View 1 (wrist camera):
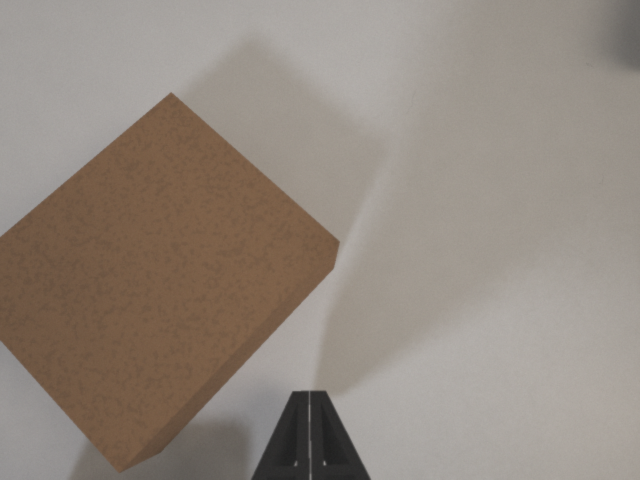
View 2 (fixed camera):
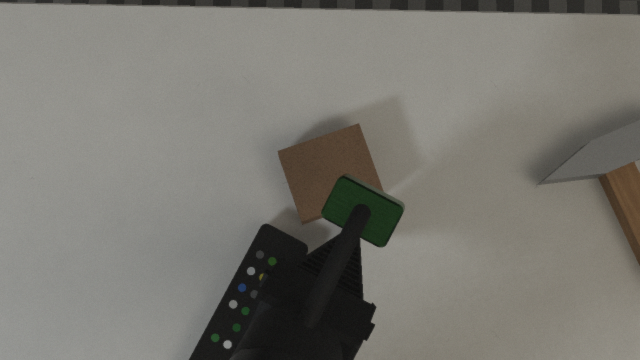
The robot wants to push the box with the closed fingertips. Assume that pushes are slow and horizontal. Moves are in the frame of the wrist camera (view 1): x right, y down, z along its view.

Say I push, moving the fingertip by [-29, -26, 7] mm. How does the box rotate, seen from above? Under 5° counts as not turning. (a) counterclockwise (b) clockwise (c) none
c

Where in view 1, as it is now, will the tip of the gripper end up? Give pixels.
[207, 316]

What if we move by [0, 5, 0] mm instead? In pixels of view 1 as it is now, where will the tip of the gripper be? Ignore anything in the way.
[309, 434]
